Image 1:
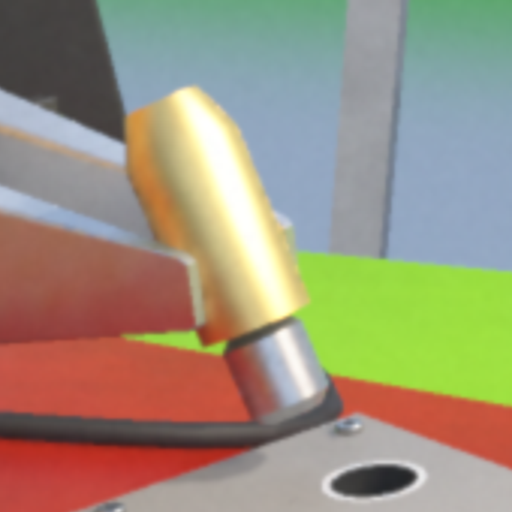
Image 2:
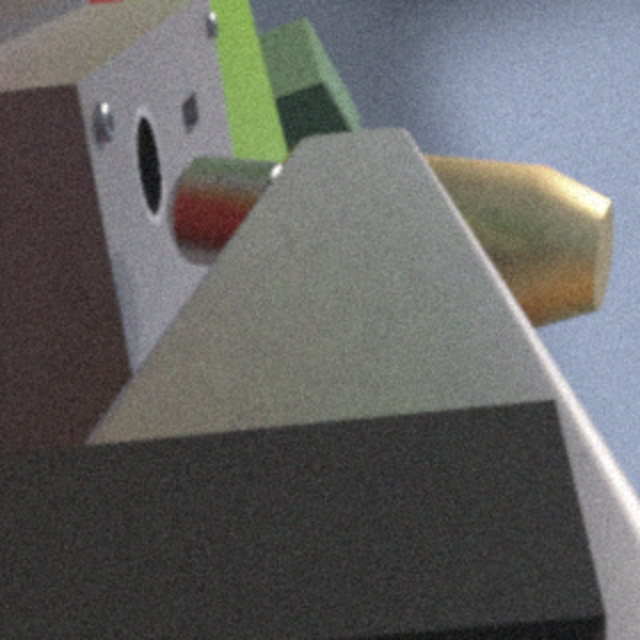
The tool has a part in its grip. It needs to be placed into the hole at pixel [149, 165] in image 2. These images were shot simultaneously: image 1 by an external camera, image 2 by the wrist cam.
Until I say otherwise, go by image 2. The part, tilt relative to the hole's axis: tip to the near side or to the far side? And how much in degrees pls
17 deg to the far side
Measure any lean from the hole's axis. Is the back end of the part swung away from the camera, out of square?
No
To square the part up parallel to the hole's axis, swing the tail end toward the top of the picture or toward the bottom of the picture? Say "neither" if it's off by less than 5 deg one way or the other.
up
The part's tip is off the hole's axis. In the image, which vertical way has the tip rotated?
Up
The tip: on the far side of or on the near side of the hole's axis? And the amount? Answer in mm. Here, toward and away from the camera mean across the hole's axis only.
15.1 mm to the near side
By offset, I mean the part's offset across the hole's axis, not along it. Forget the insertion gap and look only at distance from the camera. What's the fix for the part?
Move it away from the camera.
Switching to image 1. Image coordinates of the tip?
[294, 413]
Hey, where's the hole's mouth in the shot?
[373, 480]
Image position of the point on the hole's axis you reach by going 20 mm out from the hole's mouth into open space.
[358, 347]
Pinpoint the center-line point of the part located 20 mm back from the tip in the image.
[239, 285]
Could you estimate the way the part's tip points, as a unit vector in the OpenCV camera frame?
[0.39, 0.89, 0.23]
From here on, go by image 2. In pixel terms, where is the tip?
[186, 208]
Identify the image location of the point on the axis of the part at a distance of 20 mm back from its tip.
[348, 226]
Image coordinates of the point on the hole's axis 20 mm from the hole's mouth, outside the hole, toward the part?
[304, 148]
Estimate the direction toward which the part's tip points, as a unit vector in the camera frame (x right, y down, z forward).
[-0.94, -0.11, 0.33]
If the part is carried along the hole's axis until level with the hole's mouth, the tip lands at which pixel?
[124, 214]
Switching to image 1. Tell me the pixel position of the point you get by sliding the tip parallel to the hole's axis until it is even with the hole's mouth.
[300, 458]
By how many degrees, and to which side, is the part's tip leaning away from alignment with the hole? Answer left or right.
16 degrees, right
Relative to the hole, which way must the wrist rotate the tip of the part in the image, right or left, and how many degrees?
Left, 16 degrees
